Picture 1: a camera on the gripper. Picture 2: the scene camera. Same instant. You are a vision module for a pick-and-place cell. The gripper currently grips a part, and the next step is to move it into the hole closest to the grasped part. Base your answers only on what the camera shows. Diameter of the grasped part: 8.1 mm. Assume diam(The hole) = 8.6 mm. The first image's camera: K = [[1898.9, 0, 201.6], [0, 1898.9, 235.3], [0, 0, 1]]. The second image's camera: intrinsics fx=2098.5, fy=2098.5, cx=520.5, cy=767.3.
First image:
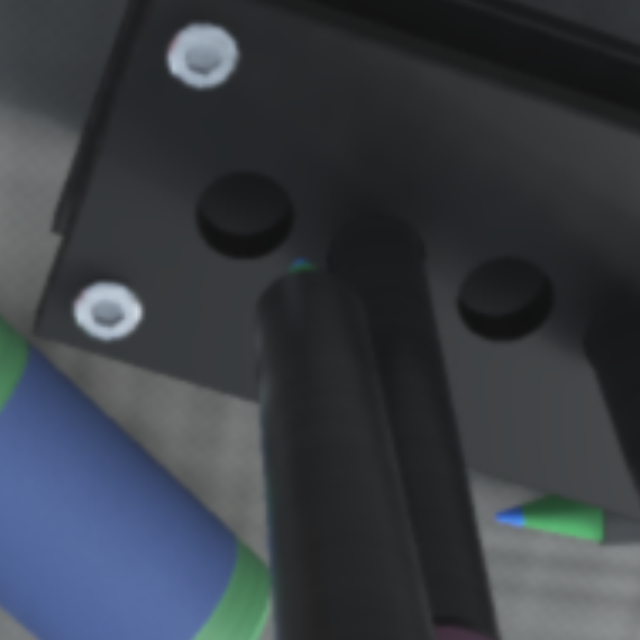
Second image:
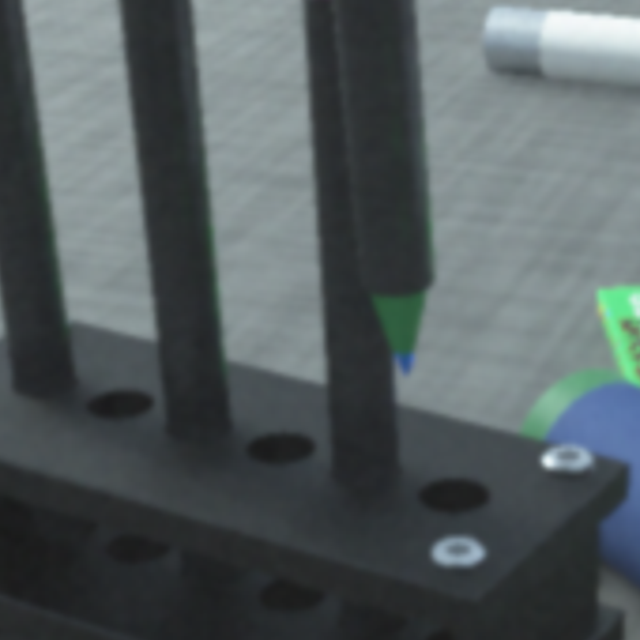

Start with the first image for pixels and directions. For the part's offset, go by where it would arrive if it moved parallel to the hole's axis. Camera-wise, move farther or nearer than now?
Farther
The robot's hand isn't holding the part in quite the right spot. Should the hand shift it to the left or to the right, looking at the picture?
It should shift it to the left.
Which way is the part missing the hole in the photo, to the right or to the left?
It's missing it to the right.
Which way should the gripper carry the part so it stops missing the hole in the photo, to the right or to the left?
It should carry it to the left.
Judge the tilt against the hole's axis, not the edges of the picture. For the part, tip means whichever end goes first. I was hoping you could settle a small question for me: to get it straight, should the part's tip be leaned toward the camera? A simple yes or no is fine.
Yes
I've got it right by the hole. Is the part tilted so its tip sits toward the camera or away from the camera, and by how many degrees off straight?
Tip away from the camera, 6.7°
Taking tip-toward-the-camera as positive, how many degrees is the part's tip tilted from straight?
-6.7 degrees
